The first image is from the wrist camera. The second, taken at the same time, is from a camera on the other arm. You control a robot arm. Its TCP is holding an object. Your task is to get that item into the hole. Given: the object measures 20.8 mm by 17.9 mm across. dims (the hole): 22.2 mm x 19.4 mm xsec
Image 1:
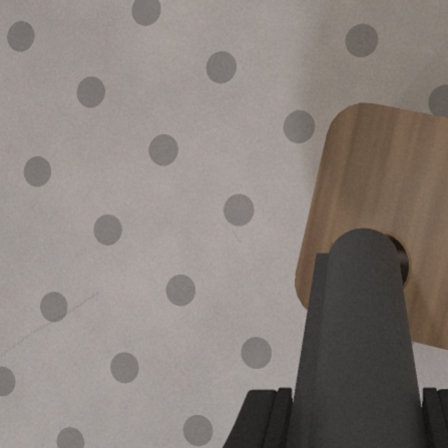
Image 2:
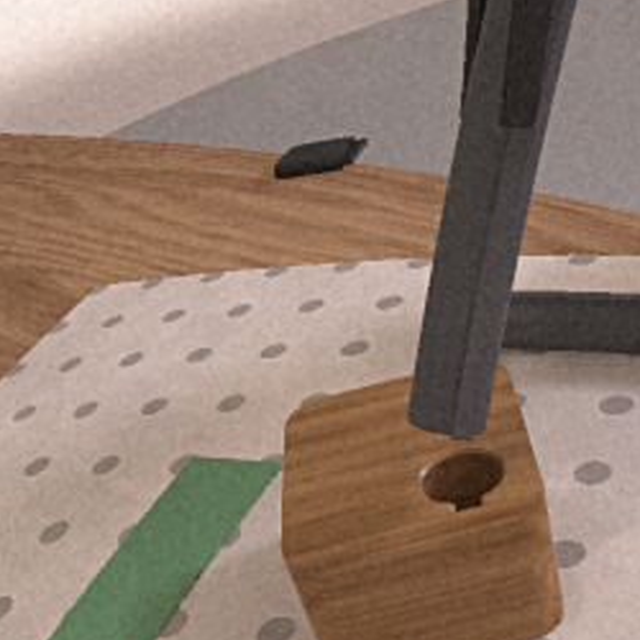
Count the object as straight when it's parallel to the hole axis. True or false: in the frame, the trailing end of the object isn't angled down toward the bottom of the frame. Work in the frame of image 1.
False
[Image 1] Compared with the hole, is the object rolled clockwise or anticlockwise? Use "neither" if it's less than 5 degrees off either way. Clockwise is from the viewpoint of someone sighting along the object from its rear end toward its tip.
Anticlockwise
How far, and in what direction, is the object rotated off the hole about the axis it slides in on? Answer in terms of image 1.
11 degrees counterclockwise
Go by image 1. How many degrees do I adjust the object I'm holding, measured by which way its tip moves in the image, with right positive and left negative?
10°
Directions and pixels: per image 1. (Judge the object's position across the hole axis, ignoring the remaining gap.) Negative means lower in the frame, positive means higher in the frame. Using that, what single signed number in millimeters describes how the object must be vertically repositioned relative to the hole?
-1 mm
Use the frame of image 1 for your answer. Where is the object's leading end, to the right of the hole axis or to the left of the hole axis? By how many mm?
0 mm
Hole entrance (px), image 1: (373, 266)
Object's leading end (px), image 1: (363, 260)
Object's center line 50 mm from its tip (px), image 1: (365, 361)
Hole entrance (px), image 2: (461, 474)
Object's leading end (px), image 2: (446, 424)
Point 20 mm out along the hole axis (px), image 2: (445, 403)
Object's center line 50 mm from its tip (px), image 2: (487, 201)
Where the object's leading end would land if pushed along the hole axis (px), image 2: (458, 476)
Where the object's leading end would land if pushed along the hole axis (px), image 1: (372, 262)
